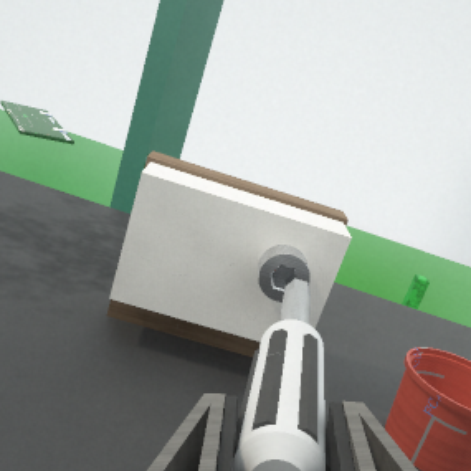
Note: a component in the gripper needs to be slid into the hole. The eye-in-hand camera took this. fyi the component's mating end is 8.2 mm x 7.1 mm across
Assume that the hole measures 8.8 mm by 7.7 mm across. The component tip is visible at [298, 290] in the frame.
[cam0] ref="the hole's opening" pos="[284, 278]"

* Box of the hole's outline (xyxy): [271, 266, 296, 290]
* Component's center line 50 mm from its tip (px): [290, 363]
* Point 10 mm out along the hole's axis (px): [286, 290]
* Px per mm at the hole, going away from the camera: 2.8
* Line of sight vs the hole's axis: 22 deg
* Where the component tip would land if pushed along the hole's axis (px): [295, 277]
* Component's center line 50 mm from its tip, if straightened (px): [316, 374]
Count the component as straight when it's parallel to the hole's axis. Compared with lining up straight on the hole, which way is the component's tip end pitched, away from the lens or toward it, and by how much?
Away from the lens, 4°
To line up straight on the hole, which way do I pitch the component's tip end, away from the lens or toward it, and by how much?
Toward the lens, 4°
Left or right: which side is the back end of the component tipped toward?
Left
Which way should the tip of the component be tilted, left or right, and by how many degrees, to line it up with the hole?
Left, 6 degrees
